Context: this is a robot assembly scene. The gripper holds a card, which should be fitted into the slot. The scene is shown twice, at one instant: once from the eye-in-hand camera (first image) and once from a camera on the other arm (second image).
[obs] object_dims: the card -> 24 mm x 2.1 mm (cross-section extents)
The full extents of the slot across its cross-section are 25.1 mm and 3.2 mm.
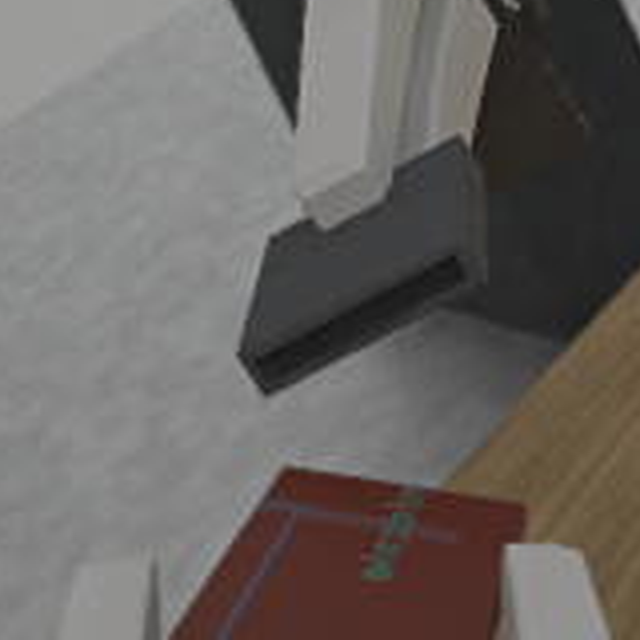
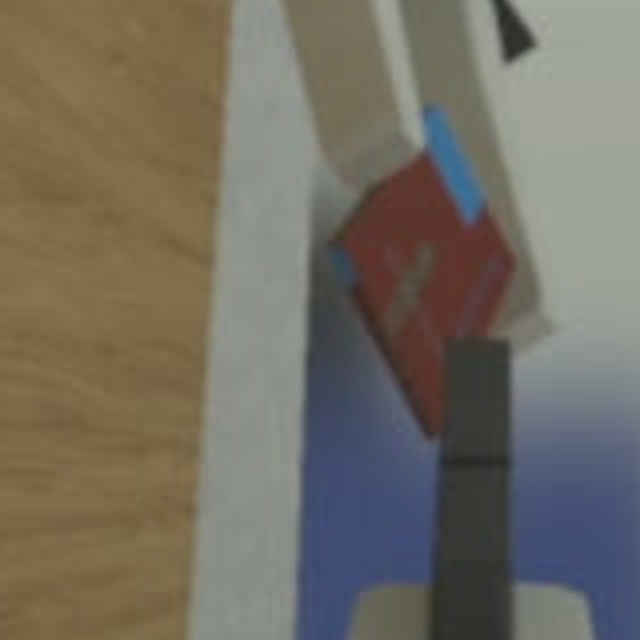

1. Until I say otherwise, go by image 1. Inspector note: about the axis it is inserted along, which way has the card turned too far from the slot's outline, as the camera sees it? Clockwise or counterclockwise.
clockwise
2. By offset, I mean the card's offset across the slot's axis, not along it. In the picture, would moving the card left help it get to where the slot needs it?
Yes
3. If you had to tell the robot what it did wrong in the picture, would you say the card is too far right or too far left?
I'd say it's too far right.
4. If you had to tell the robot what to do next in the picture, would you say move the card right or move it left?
I'd say move it left.
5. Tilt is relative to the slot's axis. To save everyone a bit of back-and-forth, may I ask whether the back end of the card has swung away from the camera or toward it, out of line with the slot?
Toward
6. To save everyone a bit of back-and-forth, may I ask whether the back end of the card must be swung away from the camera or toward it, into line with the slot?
Away
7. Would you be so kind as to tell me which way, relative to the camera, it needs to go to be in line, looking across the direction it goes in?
Toward the camera
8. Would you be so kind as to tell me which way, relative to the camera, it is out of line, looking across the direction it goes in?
Away from the camera
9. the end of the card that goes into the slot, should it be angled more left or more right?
left
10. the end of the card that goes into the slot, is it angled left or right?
right
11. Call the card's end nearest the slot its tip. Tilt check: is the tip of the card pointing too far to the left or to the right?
right
